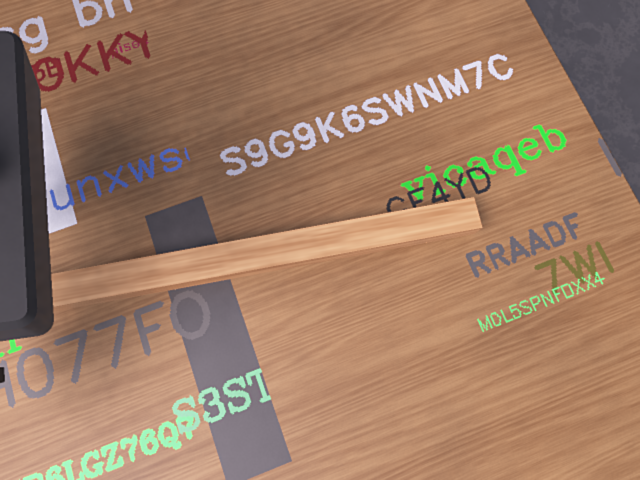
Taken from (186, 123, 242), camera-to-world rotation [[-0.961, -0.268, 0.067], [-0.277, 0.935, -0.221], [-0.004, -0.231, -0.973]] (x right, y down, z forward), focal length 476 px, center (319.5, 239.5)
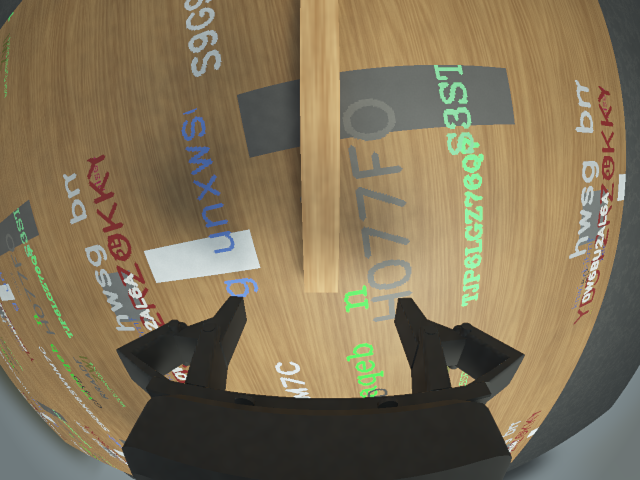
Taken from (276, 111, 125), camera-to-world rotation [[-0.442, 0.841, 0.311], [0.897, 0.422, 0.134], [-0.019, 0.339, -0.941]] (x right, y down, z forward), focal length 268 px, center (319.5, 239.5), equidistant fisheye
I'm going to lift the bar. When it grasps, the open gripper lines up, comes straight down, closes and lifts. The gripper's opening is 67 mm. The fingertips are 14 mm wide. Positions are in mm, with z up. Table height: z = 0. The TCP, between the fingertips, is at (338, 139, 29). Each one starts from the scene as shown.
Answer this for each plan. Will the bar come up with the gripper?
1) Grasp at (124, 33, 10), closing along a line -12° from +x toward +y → No
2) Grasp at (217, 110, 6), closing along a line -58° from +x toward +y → No
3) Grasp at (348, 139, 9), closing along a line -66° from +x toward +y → No
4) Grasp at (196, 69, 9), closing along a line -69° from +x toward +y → Yes
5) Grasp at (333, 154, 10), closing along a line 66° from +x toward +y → No
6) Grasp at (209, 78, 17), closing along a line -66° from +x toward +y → No
